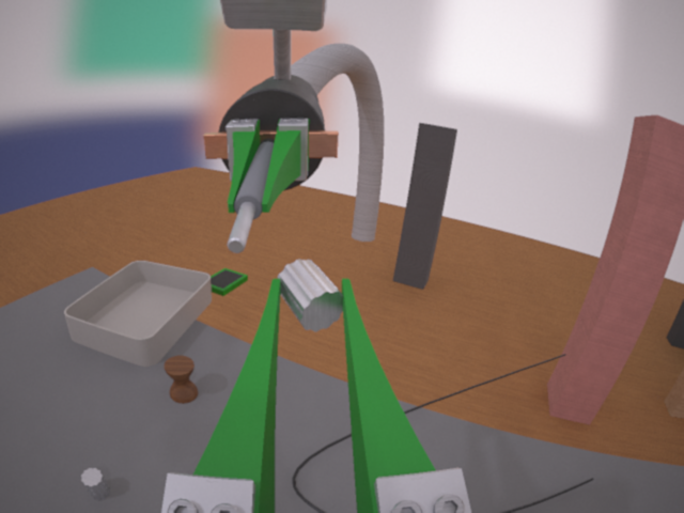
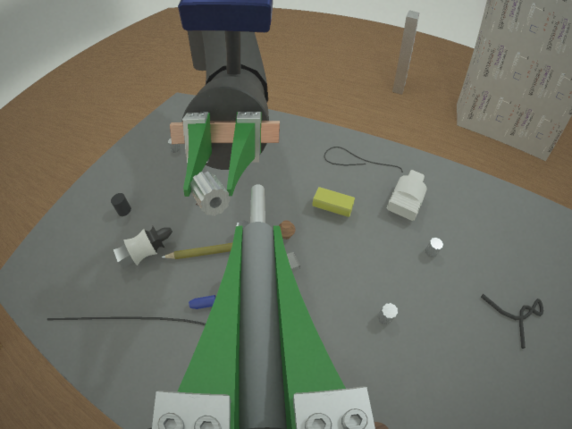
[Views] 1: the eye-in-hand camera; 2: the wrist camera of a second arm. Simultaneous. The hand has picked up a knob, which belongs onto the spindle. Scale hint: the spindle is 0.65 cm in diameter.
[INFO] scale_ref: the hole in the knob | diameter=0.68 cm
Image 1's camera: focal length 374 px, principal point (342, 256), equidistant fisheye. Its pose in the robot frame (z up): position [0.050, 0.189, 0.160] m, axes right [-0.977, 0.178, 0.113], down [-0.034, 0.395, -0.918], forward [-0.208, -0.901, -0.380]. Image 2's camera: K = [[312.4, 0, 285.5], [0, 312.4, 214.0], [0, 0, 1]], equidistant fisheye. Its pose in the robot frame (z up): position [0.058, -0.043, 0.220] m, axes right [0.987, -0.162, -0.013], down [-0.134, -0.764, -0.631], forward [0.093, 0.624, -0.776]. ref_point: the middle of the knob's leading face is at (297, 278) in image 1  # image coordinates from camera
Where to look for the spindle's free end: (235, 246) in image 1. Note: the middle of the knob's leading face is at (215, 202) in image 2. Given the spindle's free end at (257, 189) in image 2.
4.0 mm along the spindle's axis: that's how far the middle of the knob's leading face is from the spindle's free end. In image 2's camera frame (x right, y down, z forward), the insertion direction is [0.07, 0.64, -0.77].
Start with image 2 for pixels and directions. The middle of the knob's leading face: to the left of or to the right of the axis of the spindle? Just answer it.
Left

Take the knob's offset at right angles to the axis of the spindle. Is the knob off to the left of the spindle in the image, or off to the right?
It's off to the left.

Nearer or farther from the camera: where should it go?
nearer

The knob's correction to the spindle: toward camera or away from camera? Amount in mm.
Toward camera, 14 mm.

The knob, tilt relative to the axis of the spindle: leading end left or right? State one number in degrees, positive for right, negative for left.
27

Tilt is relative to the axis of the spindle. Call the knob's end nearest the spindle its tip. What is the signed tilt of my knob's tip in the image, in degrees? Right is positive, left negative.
27°
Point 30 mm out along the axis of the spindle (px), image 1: (219, 301)
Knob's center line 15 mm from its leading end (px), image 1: (316, 303)
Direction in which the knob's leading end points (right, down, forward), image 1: [-0.52, -0.51, 0.69]
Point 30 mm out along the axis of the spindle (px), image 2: (258, 159)
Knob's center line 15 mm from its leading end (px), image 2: (206, 188)
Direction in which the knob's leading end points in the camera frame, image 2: [0.52, 0.55, -0.65]
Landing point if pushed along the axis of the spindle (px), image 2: (214, 207)
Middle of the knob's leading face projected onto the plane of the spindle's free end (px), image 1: (297, 272)

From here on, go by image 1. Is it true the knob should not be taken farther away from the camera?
Yes

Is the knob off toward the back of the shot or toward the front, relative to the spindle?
Toward the back
